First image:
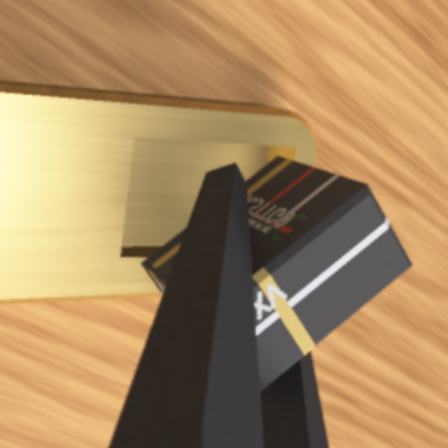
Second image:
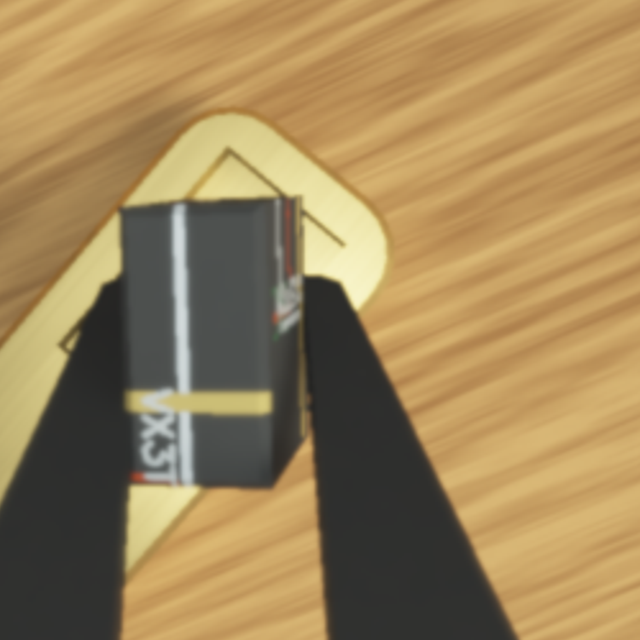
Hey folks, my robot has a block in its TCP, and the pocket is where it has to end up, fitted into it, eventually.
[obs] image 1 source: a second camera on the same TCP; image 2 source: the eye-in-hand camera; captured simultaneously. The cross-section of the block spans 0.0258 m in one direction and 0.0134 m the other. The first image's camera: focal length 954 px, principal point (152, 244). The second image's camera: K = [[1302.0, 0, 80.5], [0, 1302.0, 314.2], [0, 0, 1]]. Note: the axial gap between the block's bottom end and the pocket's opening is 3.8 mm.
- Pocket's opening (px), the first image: (212, 200)
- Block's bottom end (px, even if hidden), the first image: (230, 242)
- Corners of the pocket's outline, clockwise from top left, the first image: (134, 137), (296, 147), (279, 254), (119, 257)
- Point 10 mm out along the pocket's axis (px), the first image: (253, 214)
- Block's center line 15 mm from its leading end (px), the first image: (276, 267)
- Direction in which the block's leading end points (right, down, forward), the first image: [-0.34, -0.23, 0.91]
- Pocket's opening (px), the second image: (199, 295)
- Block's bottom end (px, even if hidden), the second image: (244, 316)
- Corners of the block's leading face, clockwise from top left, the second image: (189, 206), (296, 203), (301, 426), (195, 424)
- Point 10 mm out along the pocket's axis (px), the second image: (192, 290)
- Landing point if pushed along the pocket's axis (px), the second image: (246, 317)
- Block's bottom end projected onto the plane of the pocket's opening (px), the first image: (215, 236)
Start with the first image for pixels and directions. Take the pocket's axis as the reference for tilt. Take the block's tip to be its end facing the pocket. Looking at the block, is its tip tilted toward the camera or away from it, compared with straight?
away
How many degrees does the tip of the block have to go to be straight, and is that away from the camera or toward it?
12°, toward the camera
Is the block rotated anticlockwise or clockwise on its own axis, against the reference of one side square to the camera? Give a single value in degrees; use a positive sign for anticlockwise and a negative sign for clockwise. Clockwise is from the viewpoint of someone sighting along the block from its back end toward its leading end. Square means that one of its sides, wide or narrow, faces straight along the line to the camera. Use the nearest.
-25
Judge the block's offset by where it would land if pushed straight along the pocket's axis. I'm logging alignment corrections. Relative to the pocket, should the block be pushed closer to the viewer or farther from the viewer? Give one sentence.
It should be pushed closer to the viewer.
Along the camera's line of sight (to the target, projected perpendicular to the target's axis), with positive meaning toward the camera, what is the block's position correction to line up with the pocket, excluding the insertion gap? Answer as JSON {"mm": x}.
{"mm": 3}
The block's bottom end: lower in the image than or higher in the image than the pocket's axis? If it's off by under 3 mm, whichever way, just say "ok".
Lower
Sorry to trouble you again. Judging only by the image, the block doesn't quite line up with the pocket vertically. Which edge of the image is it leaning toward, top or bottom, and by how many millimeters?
Bottom, 5 mm
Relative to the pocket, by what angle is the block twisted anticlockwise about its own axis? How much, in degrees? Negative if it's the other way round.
41
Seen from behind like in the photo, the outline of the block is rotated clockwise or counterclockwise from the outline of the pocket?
counterclockwise
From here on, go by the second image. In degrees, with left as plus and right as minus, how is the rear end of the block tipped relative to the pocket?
+8°
